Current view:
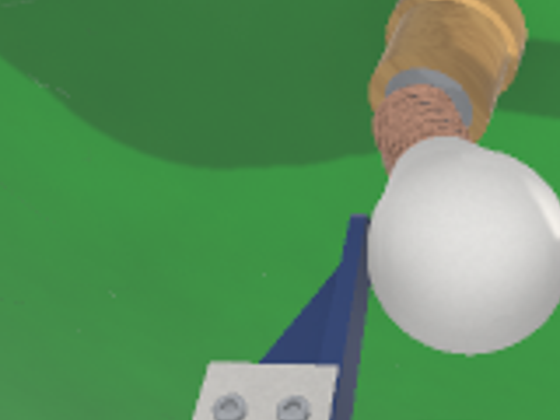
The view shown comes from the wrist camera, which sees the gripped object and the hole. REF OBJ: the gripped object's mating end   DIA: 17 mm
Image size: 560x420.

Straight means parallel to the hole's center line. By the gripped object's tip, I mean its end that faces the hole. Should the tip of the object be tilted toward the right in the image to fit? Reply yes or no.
yes
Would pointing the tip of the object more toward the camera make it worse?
No
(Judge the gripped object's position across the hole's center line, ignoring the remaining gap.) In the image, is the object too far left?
Yes
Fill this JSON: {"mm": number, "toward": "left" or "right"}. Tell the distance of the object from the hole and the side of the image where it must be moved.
{"mm": 2, "toward": "right"}
